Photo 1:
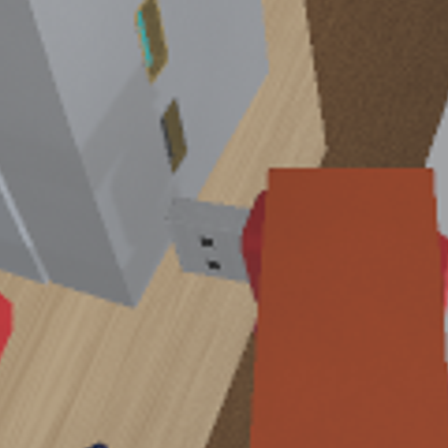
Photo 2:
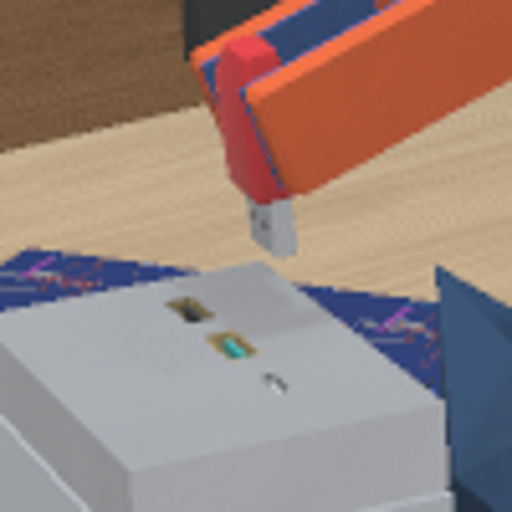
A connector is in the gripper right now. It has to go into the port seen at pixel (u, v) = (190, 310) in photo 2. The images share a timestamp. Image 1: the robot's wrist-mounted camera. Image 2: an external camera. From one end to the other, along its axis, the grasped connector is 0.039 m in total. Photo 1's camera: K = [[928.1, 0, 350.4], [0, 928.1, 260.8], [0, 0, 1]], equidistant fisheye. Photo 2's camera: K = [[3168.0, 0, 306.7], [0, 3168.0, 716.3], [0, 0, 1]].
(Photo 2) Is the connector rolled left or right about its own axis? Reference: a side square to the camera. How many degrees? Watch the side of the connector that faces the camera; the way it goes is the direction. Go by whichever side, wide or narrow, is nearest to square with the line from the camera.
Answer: Unclear from this view: somewhere between 16° right and 53° right. A closer look or another angle would help.
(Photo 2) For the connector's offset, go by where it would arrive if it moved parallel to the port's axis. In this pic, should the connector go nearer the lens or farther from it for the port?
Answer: Nearer
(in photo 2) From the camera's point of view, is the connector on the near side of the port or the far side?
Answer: The far side.
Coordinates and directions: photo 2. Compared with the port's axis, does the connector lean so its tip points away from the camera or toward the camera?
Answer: away
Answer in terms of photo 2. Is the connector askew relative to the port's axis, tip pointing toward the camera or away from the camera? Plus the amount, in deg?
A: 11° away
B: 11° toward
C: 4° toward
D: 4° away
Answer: D
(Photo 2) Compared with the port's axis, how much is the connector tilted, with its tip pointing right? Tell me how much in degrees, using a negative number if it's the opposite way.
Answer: 4
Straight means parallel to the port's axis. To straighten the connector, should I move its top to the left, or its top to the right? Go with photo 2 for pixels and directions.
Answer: Top to the right
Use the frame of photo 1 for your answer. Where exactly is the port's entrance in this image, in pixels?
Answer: (174, 136)
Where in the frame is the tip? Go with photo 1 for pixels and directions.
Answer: (178, 235)
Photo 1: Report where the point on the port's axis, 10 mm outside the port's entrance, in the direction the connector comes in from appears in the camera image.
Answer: (232, 150)
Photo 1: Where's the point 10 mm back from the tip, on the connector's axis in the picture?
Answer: (244, 246)
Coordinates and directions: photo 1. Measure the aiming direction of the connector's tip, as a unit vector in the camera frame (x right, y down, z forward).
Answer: [-0.97, -0.16, 0.19]
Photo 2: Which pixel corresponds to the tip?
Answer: (274, 246)
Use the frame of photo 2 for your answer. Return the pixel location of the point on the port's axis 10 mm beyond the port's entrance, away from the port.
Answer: (186, 258)
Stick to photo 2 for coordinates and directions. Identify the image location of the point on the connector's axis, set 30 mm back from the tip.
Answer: (254, 93)
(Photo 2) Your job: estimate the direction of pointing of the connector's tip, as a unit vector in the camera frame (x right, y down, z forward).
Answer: [0.11, 0.84, 0.53]
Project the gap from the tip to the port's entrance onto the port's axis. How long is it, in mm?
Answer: 9.1 mm
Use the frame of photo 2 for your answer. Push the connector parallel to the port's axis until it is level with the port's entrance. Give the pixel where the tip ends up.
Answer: (277, 292)
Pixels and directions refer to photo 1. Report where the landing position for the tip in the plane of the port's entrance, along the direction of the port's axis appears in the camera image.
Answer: (123, 219)
